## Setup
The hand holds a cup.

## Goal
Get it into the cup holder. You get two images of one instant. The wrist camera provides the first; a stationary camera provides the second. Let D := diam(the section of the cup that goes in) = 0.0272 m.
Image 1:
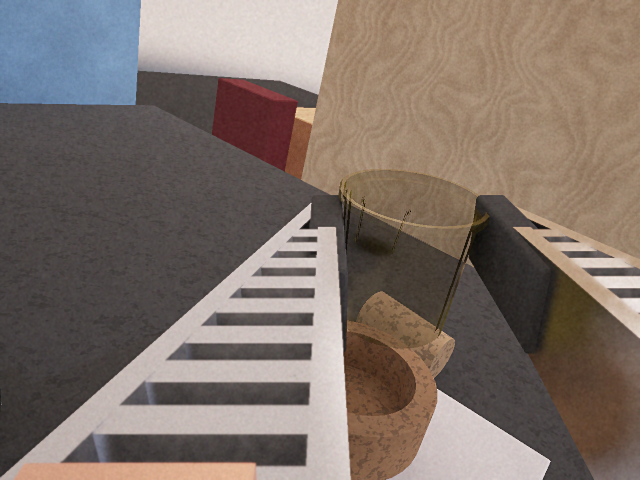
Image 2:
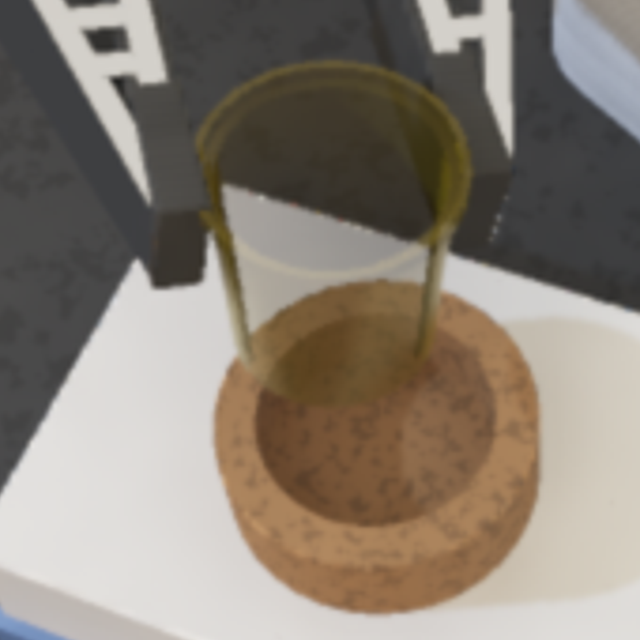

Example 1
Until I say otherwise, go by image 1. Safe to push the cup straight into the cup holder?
No. Tilt the cup's top 4.7° right and 3.6° away from the camera, pivoting on its leading end. Shift the cup 4 mm left and 3 mm away from the camera. Then push it straight in.
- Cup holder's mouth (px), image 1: [355, 368]
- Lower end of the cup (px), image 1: [388, 312]
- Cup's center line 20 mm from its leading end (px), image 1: [403, 242]
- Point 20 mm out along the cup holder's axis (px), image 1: [373, 308]
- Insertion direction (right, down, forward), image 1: [-0.21, 0.89, 0.41]
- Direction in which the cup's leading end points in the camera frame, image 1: [-0.12, 0.88, 0.45]
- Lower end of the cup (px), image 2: [333, 320]
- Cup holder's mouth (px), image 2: [375, 416]
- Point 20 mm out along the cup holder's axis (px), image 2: [363, 344]
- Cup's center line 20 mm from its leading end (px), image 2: [331, 227]
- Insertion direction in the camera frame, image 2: [0.07, 0.51, 0.86]
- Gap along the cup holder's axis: 22 mm
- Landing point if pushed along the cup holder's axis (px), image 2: [347, 400]
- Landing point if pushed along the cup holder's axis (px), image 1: [367, 379]
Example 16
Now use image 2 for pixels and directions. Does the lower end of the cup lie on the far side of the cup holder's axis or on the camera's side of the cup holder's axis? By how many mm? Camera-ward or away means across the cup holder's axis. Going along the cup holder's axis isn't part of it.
3 mm to the far side
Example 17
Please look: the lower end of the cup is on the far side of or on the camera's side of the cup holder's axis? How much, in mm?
3 mm to the far side
